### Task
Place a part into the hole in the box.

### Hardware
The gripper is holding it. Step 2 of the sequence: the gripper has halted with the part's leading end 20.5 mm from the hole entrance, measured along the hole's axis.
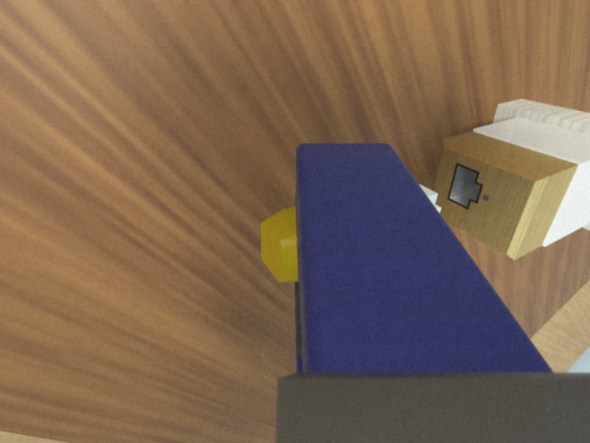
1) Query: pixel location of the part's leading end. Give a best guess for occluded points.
(424, 206)

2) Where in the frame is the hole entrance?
(462, 186)

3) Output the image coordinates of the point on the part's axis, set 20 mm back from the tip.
(371, 222)

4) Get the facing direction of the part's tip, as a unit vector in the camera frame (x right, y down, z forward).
[0.88, -0.22, 0.43]

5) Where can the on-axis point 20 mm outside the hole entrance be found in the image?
(417, 202)

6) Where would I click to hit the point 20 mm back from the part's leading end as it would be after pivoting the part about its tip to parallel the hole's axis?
(370, 226)

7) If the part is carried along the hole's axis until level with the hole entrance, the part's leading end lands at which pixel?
(471, 189)

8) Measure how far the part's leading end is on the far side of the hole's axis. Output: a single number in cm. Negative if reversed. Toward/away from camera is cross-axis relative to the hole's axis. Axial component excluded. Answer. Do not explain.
-0.25

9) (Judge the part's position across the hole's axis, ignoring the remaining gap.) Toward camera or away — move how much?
2.5 mm away from the camera.

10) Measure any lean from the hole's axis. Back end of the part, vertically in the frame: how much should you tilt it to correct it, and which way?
3°, down

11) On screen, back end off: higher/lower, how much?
Higher, 3°

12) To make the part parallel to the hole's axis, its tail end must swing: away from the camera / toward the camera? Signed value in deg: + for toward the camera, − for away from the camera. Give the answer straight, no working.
-2

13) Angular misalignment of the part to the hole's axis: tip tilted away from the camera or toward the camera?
away

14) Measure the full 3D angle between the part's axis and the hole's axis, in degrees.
4°
